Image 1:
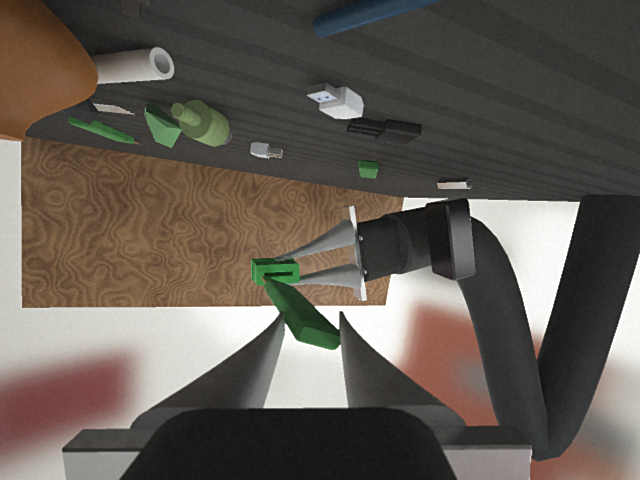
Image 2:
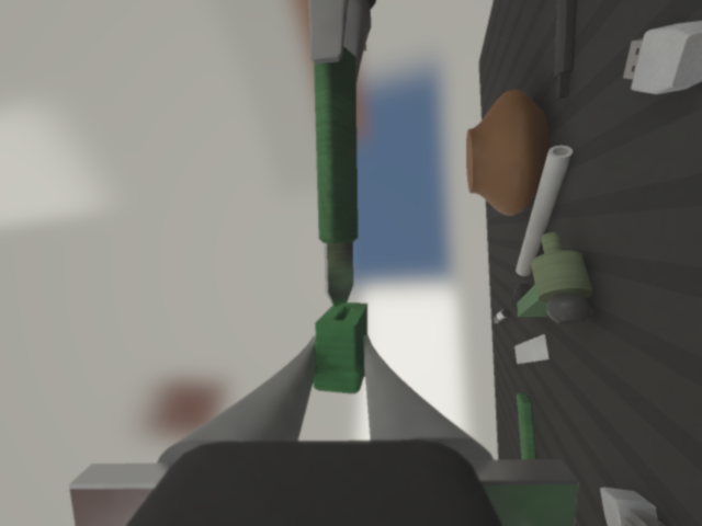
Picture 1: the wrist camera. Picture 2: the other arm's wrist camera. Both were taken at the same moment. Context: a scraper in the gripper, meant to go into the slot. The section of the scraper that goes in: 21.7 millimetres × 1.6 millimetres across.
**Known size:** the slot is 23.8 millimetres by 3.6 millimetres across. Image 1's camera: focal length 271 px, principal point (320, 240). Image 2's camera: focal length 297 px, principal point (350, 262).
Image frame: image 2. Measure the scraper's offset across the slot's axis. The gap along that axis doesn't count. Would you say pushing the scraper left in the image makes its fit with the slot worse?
Yes
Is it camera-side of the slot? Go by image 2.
No.
